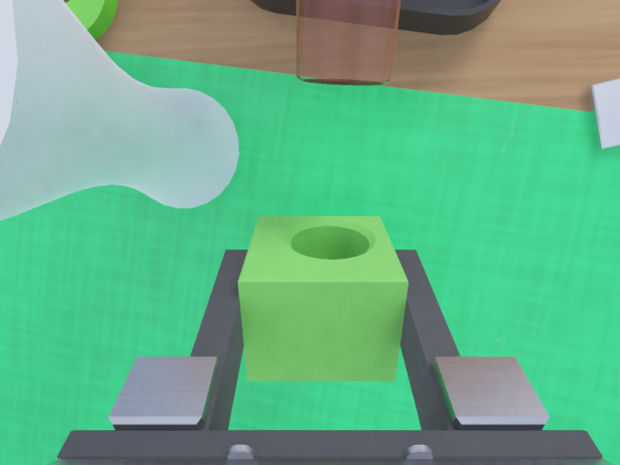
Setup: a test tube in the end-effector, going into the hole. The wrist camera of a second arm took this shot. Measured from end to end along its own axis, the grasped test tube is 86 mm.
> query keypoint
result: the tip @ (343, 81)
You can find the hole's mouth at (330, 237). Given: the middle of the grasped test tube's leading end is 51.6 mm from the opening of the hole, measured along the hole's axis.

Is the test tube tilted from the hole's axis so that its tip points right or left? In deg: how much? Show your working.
Tip at (343, 81)
10 mm back along its center line: (345, 43)
If it were straight, that would be at (344, 43)
The difference has a component of 1.1 px right
At about 3.59 px/mm, that's 1.1 / 3.59 = 0.3 mm
Its tail end leans asin(0.3 / 10) = 2° that way, so its tip points left
Answer: Left, 2 deg
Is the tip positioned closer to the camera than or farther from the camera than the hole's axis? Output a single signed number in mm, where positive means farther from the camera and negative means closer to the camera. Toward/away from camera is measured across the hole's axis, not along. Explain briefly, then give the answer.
Tip at (343, 81), hole at (330, 237)
Gap along the axis ≈ 51.6 mm
Pushed straight in, it lands at (337, 240)
Its miss has a component of 2.9 px closer to the camera
Scale that way ≈ 1.26 px/mm
Offset = 2.9 / 1.26 = 2.3 mm
Answer: -2.3
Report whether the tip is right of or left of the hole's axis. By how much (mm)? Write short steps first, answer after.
Tip at (343, 81), hole at (330, 237)
Gap along the axis ≈ 51.6 mm
Pushed straight in, it lands at (337, 240)
Its miss has a component of 7.5 px right
Scale that way ≈ 2.84 px/mm
Offset = 7.5 / 2.84 = 2.6 mm
Answer: Right, 2.6 mm
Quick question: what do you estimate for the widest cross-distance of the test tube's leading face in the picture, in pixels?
85 px
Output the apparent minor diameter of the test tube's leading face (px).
6 px
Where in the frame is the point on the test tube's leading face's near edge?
(343, 85)
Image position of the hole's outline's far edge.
(330, 221)
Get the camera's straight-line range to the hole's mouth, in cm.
13.4 cm
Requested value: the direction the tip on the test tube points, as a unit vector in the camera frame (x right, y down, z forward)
[-0.03, 0.90, 0.43]
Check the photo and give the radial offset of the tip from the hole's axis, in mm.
3.5 mm
